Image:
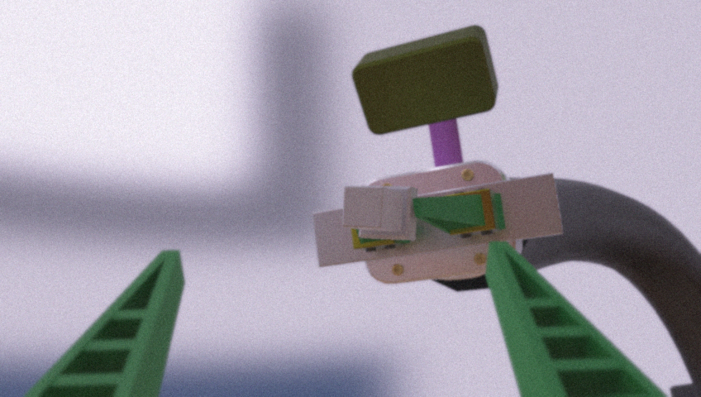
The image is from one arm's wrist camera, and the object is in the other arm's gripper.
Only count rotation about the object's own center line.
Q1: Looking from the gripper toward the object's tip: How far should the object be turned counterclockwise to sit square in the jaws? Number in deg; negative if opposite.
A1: -10
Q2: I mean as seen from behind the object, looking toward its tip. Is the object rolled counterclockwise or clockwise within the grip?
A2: counterclockwise
